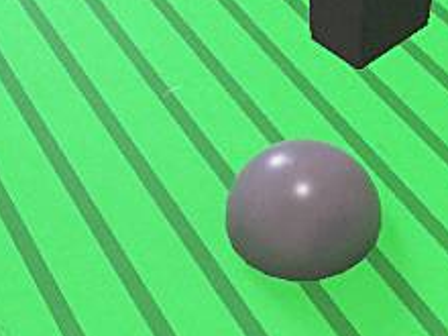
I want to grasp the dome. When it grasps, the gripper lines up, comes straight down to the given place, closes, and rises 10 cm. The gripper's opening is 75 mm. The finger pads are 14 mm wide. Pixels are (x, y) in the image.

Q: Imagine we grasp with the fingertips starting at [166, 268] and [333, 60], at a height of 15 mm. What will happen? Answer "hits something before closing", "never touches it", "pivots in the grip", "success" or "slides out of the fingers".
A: slides out of the fingers
